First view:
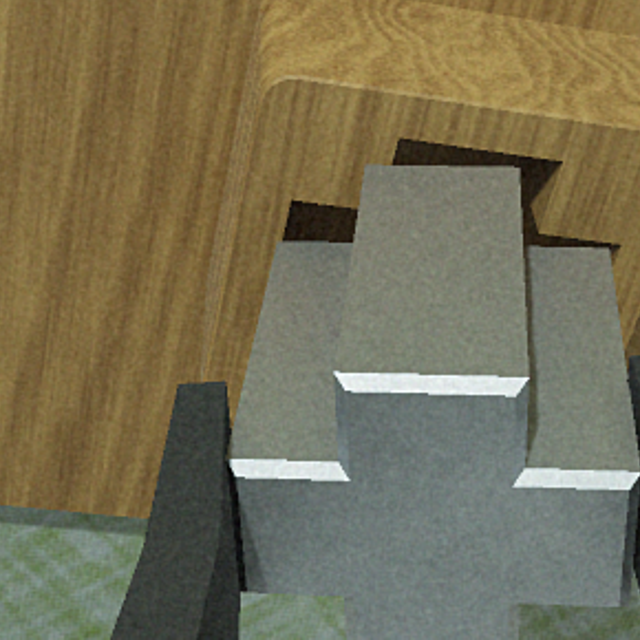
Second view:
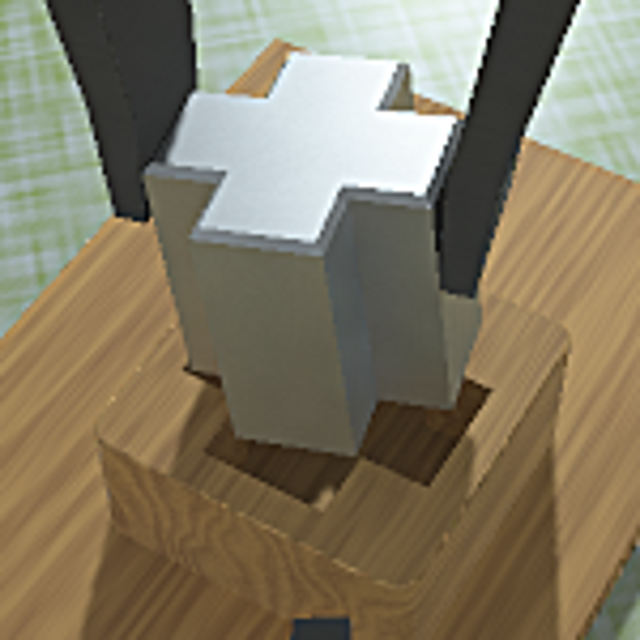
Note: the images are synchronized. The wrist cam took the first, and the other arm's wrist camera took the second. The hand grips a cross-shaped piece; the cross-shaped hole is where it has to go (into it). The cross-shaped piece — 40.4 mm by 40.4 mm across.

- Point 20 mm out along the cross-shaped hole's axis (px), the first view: (458,394)
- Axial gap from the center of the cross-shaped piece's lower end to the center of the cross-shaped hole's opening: 4.7 mm
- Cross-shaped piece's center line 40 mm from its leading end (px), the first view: (431,536)
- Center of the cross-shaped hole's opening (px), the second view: (336,380)
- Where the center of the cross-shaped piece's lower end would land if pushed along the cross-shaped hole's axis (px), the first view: (438,276)
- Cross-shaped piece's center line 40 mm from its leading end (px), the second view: (304,145)

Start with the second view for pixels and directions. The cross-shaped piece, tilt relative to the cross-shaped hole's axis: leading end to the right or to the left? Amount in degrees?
Right, 6.4 deg
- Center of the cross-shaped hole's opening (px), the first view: (440,286)
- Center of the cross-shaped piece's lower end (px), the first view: (442,299)
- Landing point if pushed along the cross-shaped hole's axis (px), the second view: (337,370)

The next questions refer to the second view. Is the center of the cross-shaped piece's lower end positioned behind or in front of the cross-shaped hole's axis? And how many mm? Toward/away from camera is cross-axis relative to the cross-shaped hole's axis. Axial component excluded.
Behind, 1.8 mm

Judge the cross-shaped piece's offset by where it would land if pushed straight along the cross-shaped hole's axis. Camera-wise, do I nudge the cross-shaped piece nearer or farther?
nearer

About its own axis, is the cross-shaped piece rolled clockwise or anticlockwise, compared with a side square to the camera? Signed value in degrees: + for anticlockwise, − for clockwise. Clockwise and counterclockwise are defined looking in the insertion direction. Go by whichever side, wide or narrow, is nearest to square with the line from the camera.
-24.1

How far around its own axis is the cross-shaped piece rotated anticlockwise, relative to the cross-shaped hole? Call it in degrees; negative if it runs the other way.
13.4

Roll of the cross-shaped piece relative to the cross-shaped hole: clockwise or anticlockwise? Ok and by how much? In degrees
Anticlockwise, 13.4 deg

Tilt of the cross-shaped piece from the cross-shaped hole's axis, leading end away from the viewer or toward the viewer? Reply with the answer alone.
Toward

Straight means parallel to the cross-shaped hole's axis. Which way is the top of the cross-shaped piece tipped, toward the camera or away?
away
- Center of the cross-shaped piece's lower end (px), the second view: (337,351)
